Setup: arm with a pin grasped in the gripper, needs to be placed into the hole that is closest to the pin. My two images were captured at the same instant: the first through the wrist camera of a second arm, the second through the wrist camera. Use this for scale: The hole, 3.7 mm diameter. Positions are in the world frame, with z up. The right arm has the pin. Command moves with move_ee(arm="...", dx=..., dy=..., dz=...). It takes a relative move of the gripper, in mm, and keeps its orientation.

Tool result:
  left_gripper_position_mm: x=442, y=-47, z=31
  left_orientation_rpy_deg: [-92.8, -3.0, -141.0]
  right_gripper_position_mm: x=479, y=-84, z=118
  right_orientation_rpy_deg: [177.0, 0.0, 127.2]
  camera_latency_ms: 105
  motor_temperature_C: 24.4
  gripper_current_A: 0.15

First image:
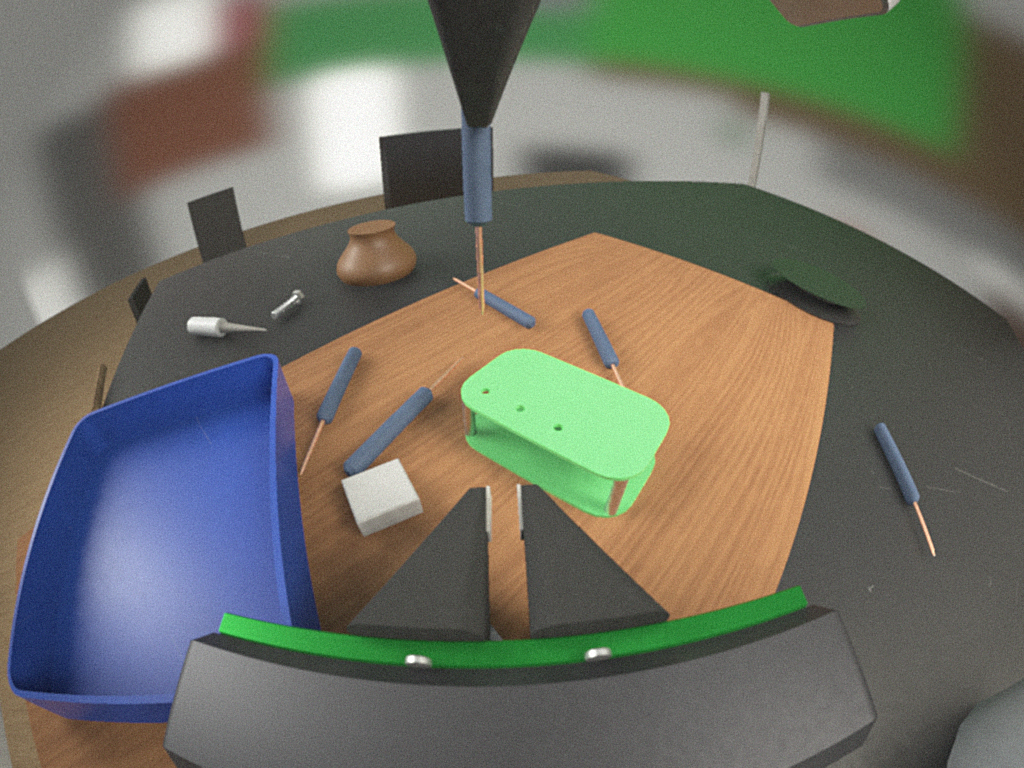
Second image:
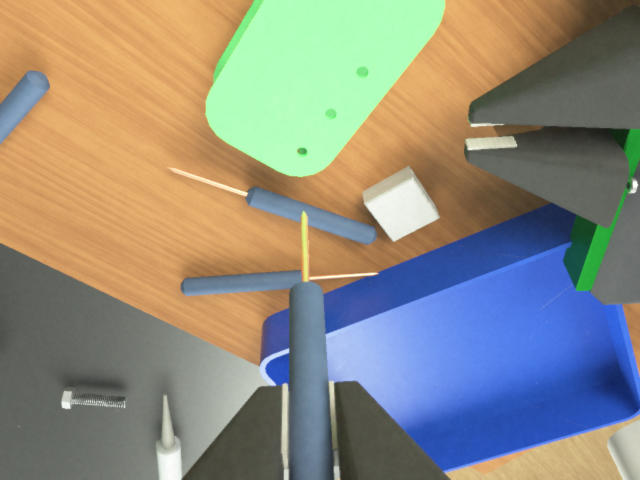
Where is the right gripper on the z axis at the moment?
118 mm
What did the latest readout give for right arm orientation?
[177.0, 0.0, 127.2]
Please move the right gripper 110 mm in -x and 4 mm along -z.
move_ee(arm="right", dx=-110, dy=0, dz=-4)
